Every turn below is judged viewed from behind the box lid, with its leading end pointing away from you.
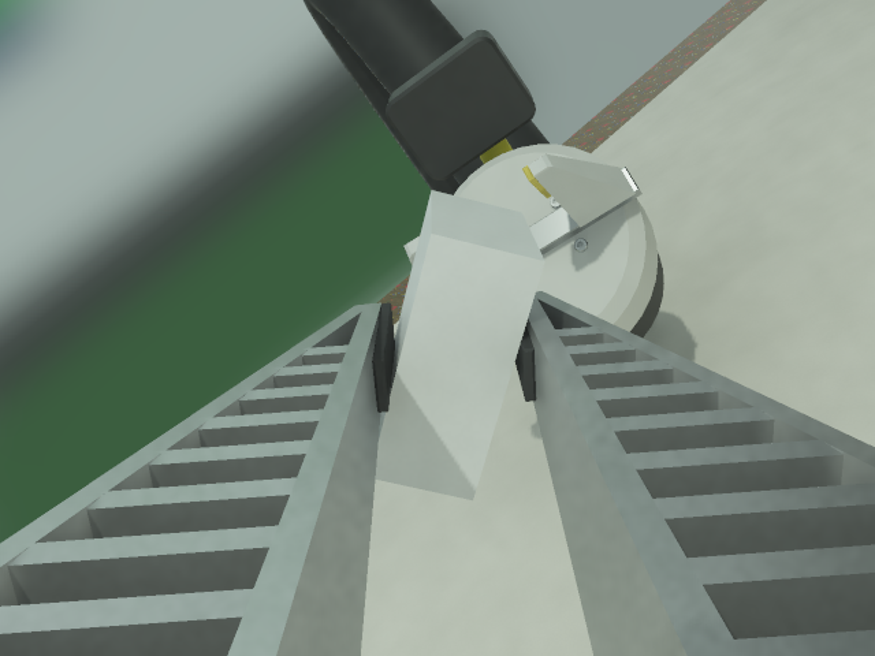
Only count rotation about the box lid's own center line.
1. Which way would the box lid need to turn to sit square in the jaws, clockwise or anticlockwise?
anticlockwise

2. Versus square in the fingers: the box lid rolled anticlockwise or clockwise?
clockwise
